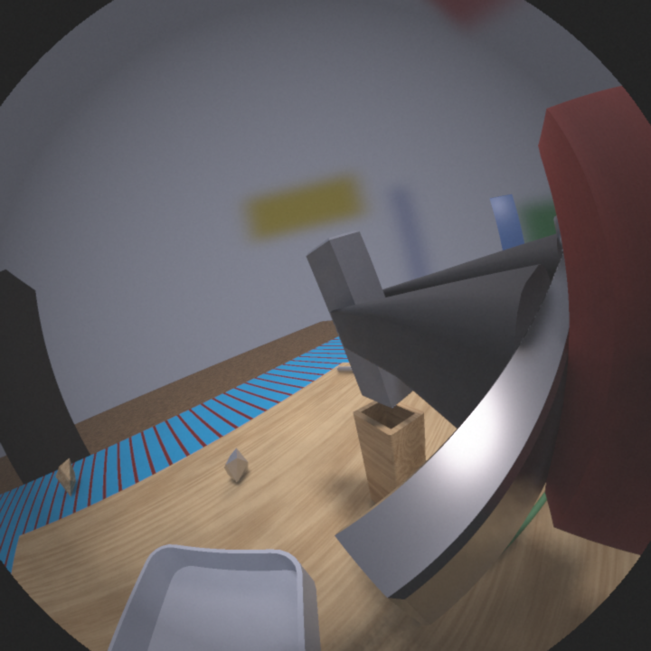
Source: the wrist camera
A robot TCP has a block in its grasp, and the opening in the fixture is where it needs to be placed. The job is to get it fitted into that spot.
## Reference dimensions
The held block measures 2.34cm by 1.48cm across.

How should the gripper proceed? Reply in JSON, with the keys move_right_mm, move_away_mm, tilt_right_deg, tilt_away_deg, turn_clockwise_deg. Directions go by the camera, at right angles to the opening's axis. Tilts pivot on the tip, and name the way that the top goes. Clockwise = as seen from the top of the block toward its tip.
{"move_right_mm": -1.6, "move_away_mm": -0.2, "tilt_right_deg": 8, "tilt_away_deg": 3, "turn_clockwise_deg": 0}
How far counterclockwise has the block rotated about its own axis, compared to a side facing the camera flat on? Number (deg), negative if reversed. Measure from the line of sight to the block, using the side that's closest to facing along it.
32.3
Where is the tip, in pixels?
[387, 394]
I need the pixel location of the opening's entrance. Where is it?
[387, 412]
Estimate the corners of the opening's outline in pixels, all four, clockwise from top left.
[360, 411], [383, 399], [415, 413], [391, 429]
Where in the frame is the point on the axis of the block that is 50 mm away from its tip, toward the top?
[352, 297]
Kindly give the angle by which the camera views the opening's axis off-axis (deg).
57.7 deg
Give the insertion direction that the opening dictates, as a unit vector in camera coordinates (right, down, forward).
[0.24, 0.95, 0.18]
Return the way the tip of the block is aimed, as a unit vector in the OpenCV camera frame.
[0.38, 0.90, 0.20]
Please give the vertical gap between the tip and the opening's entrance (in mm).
10.2 mm
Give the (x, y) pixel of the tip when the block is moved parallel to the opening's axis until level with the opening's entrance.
[390, 412]
